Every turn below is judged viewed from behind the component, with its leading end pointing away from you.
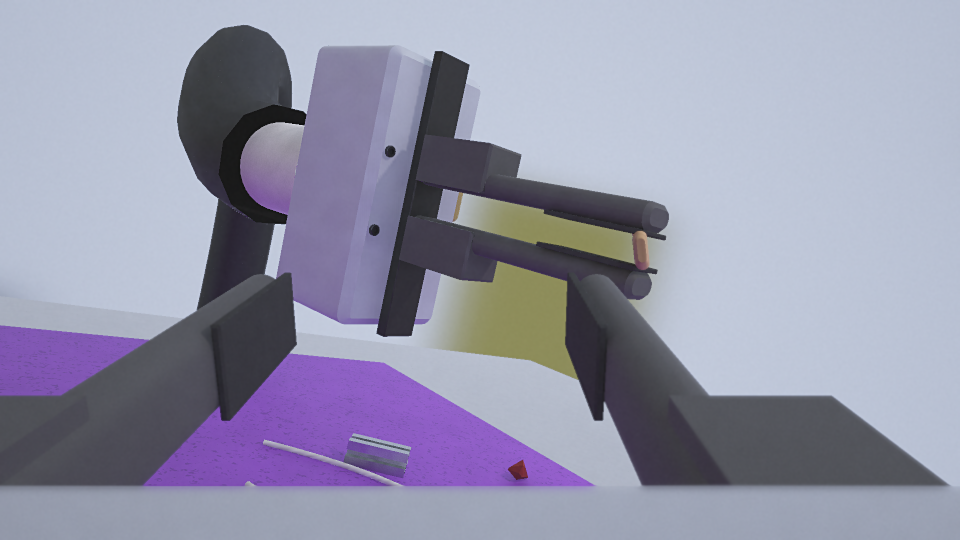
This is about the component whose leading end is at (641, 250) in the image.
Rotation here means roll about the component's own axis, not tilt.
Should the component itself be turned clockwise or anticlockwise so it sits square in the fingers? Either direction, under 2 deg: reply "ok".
anticlockwise
